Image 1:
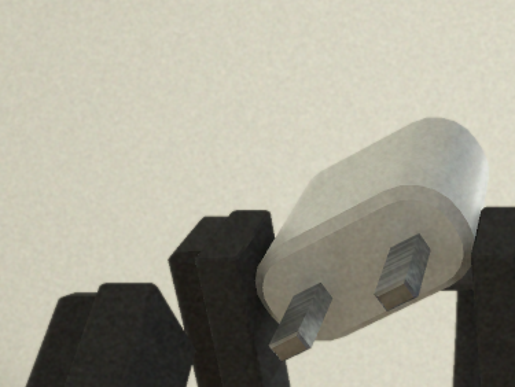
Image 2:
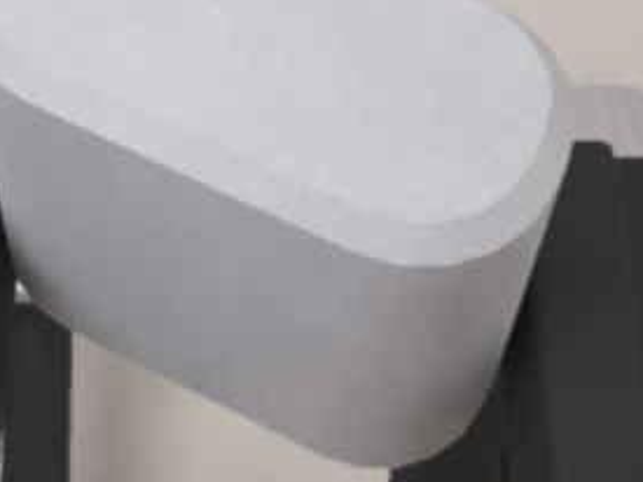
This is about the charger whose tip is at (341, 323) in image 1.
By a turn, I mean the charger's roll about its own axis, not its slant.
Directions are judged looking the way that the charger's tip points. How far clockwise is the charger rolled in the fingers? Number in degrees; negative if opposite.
27
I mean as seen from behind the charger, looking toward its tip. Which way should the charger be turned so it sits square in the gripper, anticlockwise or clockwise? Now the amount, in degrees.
anticlockwise, 27°
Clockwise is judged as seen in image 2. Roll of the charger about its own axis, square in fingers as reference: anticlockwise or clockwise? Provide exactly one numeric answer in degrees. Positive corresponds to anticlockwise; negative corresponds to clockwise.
-27
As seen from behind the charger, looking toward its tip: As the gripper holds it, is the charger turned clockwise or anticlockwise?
clockwise
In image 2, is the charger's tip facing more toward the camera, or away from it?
away
